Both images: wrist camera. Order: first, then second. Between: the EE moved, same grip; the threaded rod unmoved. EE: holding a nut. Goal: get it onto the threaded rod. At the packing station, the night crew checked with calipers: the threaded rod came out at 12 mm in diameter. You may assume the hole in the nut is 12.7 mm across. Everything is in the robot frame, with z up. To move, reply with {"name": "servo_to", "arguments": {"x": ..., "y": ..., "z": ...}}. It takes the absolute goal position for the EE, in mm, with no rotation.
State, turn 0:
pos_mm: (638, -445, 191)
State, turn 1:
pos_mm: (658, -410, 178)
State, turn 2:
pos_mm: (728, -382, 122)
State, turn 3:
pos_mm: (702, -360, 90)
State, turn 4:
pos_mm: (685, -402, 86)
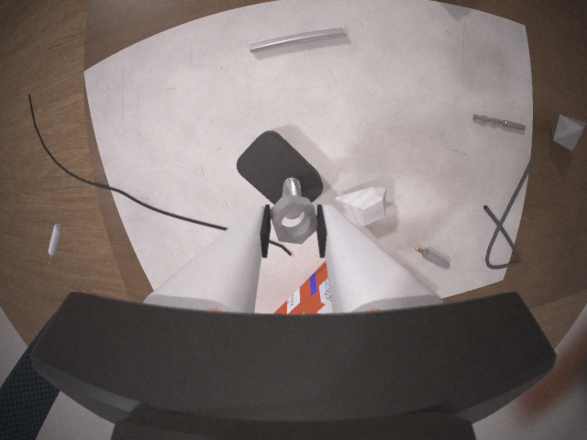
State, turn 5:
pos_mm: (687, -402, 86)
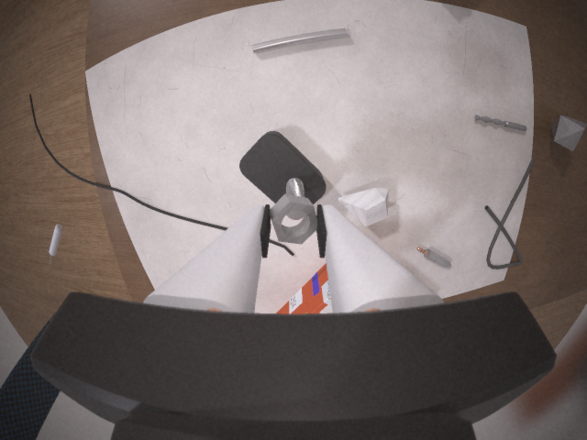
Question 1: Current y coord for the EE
-402 mm
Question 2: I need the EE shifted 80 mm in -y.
{"name": "servo_to", "arguments": {"x": 687, "y": -482, "z": 86}}
